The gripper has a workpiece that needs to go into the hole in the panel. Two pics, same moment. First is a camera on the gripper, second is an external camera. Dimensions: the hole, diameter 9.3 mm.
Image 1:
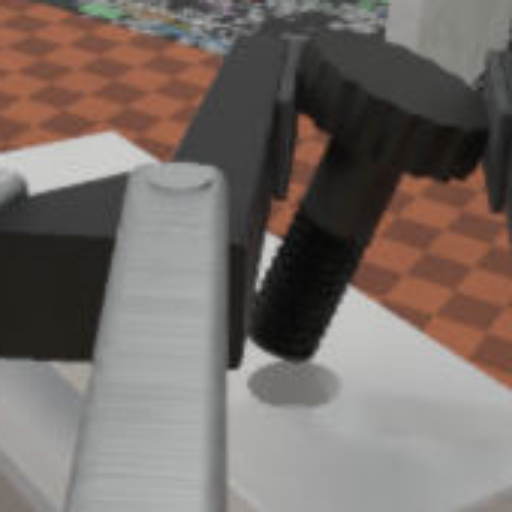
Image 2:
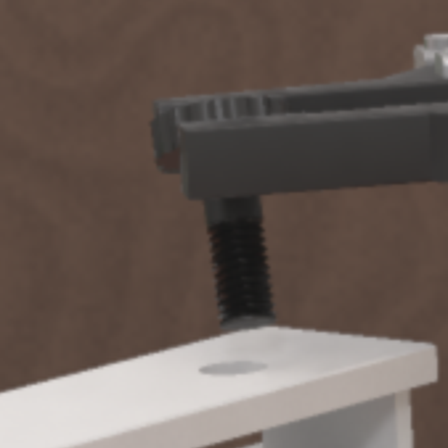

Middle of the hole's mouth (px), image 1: (294, 383)
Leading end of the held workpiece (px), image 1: (278, 339)
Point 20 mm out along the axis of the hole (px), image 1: (303, 196)
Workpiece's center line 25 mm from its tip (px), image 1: (386, 115)
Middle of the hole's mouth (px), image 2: (232, 368)
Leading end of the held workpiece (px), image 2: (248, 325)
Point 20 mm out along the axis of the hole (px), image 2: (223, 221)
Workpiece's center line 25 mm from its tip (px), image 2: (224, 144)
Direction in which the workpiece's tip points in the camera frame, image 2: [0.12, 0.97, -0.19]
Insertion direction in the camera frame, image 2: [0.07, 0.98, 0.17]
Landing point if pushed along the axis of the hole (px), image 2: (251, 369)
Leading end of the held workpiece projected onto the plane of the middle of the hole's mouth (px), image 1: (275, 394)
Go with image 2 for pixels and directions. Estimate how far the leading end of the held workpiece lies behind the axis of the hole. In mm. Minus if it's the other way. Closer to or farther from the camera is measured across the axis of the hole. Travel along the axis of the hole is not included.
-1.4
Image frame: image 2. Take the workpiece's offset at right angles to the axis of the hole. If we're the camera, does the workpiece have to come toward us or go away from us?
away from us
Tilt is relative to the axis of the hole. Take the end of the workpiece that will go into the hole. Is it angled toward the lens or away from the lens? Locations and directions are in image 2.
Toward the lens
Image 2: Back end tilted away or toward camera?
away
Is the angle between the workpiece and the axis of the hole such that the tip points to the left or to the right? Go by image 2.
Right
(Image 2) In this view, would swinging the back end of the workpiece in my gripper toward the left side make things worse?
Yes
